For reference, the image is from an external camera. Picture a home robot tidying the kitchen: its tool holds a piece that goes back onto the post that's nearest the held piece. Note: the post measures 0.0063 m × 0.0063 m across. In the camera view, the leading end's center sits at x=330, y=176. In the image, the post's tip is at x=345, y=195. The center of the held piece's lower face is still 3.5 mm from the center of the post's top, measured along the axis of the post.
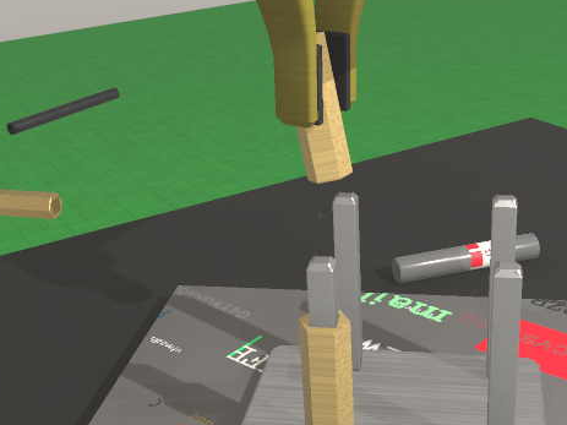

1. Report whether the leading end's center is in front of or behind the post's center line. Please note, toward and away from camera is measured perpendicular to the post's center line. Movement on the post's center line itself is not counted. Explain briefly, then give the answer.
Leading end at x=330, y=176, post at x=345, y=195
Gap along the axis ≈ 3.5 mm
Pushed straight on, it lands at x=330, y=188
Its miss has a component of 7.1 px away from the viewer
Scale that way ≈ 1.33 px/mm
Offset = 7.1 / 1.33 = 5.3 mm
So: Behind
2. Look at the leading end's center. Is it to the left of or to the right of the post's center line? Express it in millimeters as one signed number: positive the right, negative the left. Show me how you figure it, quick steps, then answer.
Leading end at x=330, y=176, post at x=345, y=195
Gap along the axis ≈ 3.5 mm
Pushed straight on, it lands at x=330, y=188
Its miss has a component of 14.0 px to the left
Scale that way ≈ 3.62 px/mm
Offset = 14.0 / 3.62 = 3.9 mm
So: -3.9
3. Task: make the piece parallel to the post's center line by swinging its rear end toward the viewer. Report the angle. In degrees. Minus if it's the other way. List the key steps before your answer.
If it were straight, the piece would be seen about 69° from end-on
It's seen about 77° from end-on
Its rear end leans 77 - 69 = 8° away from the viewer, so its leading end points toward the viewer
So: 8
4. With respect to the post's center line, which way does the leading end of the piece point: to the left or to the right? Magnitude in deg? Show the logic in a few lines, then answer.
Leading end at x=330, y=176
10 mm back along its center line: x=323, y=142
If it were straight, that would be at x=329, y=142
The difference has a component of 6.0 px to the left
At about 3.66 px/mm, that's 6.0 / 3.66 = 1.6 mm
Its rear end leans asin(1.6 / 10) = 9° that way, so its leading end points to the right
So: Right, 9 degrees
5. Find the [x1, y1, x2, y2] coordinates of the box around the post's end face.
[334, 191, 355, 198]
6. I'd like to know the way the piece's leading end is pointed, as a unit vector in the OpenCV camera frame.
[0.22, 0.93, 0.29]
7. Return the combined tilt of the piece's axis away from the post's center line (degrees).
12 degrees
